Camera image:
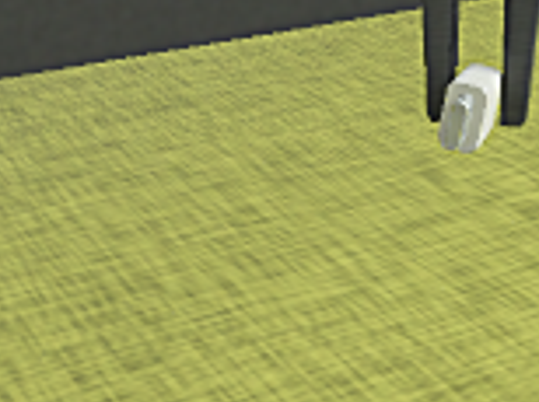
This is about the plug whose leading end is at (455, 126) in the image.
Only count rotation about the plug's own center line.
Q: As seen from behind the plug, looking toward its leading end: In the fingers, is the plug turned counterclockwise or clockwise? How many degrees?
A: Counterclockwise, 11 deg
